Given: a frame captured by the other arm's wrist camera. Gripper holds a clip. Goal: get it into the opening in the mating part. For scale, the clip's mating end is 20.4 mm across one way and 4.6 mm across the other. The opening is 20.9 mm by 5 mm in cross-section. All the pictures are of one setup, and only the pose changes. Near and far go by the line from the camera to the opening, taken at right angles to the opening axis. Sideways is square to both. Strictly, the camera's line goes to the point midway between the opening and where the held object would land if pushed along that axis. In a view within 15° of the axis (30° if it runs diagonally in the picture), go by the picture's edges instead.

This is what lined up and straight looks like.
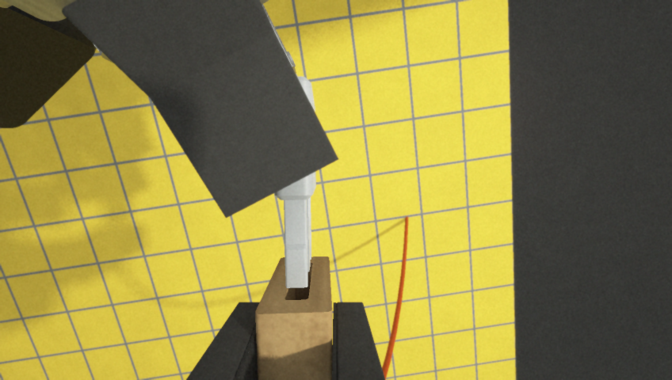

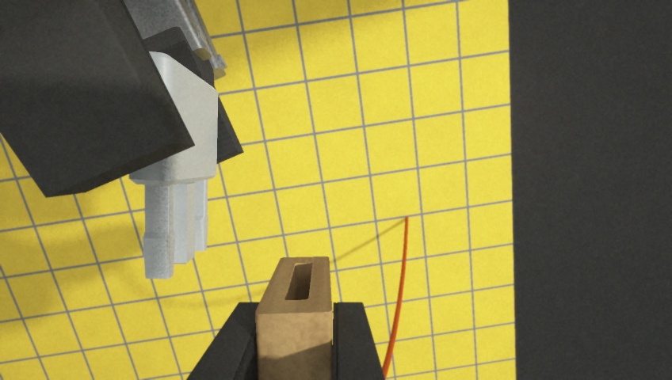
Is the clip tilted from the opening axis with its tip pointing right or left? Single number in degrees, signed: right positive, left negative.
-3.7
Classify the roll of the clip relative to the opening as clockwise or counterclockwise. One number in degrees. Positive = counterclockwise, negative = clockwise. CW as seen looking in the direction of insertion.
1.3
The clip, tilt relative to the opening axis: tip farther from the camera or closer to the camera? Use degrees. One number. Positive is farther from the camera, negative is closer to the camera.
1.9
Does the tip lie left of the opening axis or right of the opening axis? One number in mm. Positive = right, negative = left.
-26.8
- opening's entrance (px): (300, 278)
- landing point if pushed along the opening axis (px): (182, 284)
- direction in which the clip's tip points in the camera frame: [-0.07, 0.99, 0.10]

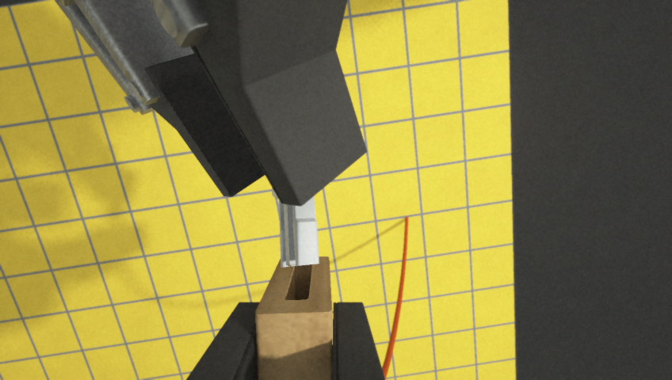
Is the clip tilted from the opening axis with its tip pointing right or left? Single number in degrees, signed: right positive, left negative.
2.1
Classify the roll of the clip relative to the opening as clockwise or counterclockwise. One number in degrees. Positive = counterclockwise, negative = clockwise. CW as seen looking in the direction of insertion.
20.2
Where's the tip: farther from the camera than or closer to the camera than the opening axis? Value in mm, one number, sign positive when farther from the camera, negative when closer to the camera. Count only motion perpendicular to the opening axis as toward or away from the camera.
-3.2
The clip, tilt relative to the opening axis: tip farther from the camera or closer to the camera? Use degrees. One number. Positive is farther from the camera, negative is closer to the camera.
-21.3
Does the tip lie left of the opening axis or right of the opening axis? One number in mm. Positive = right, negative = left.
-0.6
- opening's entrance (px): (300, 278)
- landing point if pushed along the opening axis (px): (298, 284)
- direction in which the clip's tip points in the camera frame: [0.10, 0.96, -0.27]

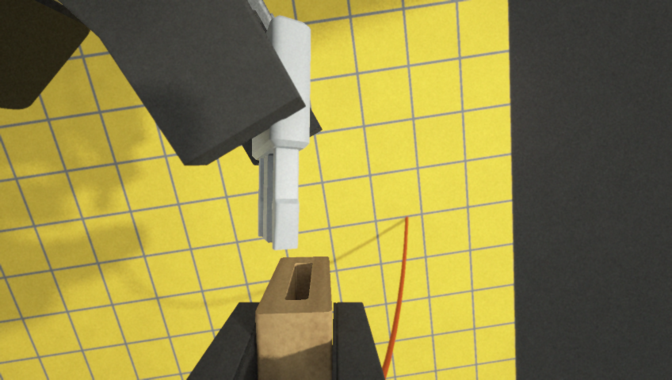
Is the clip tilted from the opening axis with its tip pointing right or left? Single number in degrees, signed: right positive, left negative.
-2.2
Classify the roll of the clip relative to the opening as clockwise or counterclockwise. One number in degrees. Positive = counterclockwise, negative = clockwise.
23.1
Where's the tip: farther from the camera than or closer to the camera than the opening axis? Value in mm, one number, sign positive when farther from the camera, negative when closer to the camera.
-5.3
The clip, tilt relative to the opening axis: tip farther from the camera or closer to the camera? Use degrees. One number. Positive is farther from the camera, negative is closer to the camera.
-6.1
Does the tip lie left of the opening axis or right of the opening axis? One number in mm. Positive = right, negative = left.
-5.6
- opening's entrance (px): (300, 278)
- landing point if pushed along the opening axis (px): (276, 290)
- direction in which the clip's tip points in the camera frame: [-0.01, 1.00, -0.02]

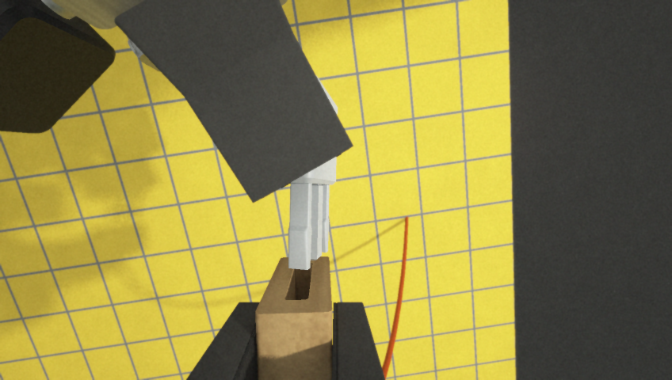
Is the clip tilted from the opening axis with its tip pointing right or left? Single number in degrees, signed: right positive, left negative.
-2.3
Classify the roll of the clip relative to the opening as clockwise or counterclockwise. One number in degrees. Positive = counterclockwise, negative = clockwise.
-14.9
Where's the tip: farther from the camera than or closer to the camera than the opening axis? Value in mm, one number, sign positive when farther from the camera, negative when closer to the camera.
1.9
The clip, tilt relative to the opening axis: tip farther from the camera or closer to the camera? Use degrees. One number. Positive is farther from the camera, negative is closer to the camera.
-5.0
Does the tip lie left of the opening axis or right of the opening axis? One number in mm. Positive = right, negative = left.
2.6
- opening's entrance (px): (300, 278)
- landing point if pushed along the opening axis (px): (310, 274)
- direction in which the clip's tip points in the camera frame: [-0.02, 1.00, 0.00]

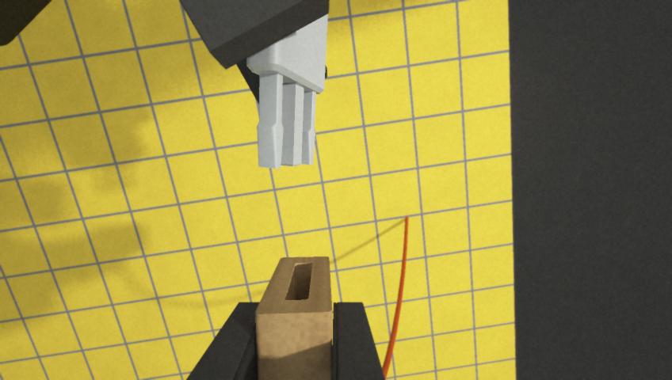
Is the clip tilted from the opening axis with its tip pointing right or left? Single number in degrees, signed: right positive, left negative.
-3.0
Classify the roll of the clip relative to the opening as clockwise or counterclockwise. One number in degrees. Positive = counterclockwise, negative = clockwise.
-22.7
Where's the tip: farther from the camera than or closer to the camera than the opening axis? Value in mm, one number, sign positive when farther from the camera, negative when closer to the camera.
2.6
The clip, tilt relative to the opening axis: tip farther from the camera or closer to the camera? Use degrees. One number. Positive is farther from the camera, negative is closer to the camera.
4.9
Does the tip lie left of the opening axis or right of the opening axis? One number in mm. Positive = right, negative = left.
-2.2
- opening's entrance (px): (300, 278)
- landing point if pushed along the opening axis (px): (291, 274)
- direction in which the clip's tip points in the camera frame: [-0.06, 0.98, 0.17]

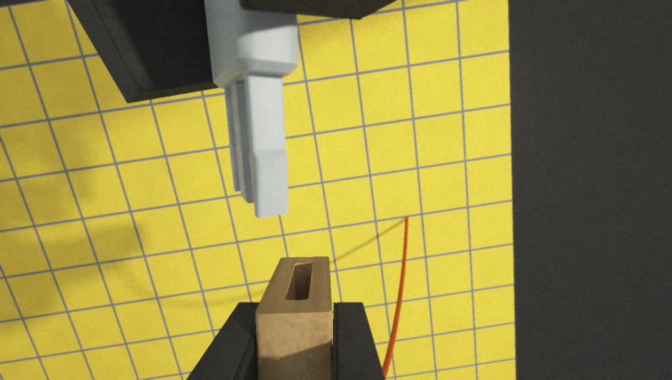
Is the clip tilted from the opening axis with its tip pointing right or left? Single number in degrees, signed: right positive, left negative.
1.2
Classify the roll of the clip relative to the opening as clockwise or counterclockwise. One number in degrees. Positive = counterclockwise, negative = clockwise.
28.2
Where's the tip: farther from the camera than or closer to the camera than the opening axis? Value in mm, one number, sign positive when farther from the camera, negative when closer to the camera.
-15.9
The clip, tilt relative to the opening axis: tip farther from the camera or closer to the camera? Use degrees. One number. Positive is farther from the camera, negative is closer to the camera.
9.6
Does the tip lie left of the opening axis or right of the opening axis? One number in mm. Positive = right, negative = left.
-8.2
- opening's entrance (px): (300, 278)
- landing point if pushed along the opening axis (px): (261, 319)
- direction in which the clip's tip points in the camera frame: [-0.01, 0.97, 0.26]

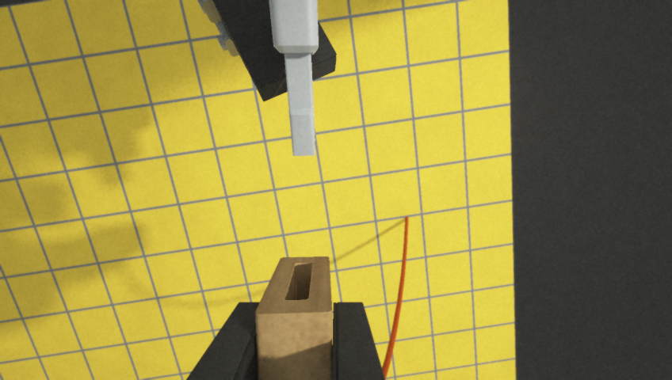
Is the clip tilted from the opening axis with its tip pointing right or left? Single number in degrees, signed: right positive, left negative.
2.8
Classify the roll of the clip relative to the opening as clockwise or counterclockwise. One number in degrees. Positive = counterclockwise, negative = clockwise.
1.5
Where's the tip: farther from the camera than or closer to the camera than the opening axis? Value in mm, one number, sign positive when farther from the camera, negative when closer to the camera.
0.8
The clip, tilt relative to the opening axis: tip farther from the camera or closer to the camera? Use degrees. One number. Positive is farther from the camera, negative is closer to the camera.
20.9
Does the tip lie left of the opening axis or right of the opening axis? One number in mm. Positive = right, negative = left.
1.7
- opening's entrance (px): (300, 278)
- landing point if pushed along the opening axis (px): (307, 276)
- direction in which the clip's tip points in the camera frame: [0.01, 0.90, 0.45]
